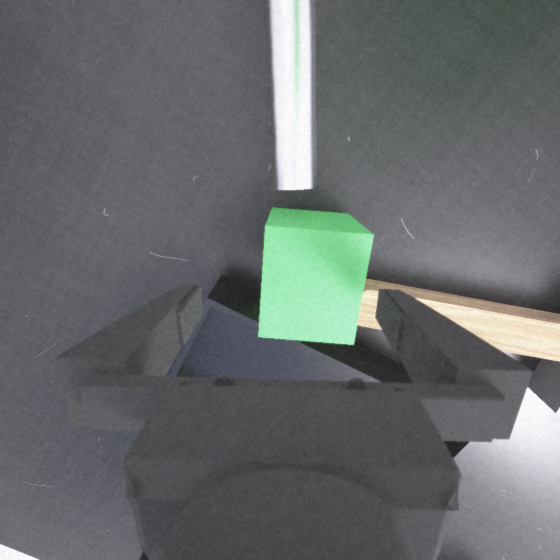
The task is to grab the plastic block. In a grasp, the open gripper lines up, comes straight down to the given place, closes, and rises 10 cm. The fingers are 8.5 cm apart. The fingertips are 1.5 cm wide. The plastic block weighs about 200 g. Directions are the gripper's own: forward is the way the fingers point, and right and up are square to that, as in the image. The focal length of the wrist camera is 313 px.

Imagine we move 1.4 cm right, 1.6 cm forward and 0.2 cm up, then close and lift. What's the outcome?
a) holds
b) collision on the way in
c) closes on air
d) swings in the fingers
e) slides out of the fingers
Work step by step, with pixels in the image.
Open fingertips: (235, 284) and (395, 287)
Their height above the table: 6.4 cm
Way in: clear.
The fingers overlap it by 0.6 cm from their tips.
Width at the pads: 5.3 cm
Once gripped, the pads press on it head-on.
Weight: about 200 g
Center of mass: (308, 268), 0.1 cm horizontally from the middle of where it's gripped
The pads can hold that.
Answer: a

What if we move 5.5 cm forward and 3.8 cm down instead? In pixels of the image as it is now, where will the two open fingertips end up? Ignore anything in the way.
(226, 317) and (349, 320)

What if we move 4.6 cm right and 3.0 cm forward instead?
(294, 280) and (443, 283)
